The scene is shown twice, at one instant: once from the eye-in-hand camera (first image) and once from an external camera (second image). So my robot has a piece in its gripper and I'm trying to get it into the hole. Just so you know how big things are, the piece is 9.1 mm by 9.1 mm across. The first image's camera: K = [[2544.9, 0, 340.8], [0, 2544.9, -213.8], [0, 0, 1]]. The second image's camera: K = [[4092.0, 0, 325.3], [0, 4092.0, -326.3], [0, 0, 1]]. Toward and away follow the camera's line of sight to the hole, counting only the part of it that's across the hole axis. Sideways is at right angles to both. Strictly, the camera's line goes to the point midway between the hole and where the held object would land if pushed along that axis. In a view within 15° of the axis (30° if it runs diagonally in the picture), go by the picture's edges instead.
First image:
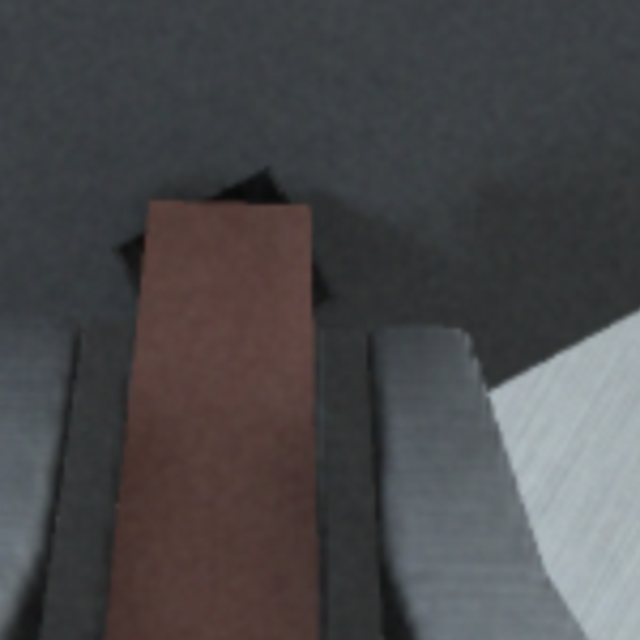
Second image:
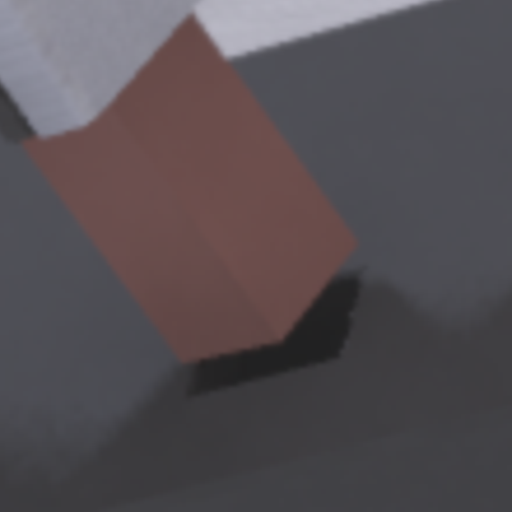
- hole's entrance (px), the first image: (227, 275)
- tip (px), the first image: (227, 273)
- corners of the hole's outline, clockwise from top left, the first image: (118, 249), (267, 171), (333, 301), (188, 378)
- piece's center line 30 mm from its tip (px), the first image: (213, 611)
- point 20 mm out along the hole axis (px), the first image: (305, 455)
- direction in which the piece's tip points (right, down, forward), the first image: [-0.02, -0.34, 0.94]
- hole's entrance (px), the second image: (275, 331)
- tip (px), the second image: (270, 303)
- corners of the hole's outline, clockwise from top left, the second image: (216, 308), (359, 270), (338, 355), (189, 394)
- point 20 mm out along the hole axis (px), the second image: (149, 49)
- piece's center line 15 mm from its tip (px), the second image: (129, 108)
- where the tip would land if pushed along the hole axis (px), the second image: (279, 322)
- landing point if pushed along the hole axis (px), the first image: (222, 262)
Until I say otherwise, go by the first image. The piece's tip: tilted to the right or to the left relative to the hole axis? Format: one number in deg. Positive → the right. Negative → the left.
13
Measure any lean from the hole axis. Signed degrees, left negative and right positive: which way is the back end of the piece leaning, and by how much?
-13°
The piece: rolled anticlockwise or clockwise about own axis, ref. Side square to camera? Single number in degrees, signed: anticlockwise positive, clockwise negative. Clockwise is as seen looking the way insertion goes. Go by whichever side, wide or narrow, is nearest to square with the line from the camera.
0
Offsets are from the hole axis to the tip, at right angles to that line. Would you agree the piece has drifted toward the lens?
Yes
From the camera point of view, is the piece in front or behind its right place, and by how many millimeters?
In front, 1 mm
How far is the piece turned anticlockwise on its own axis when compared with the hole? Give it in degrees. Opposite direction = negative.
-27
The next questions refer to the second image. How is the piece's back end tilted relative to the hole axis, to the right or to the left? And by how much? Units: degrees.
left, 11°
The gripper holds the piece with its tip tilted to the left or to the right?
The tip is tilted to the right.
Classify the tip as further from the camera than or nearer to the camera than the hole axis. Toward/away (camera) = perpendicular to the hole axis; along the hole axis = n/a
further
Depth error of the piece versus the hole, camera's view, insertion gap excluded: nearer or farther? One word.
farther
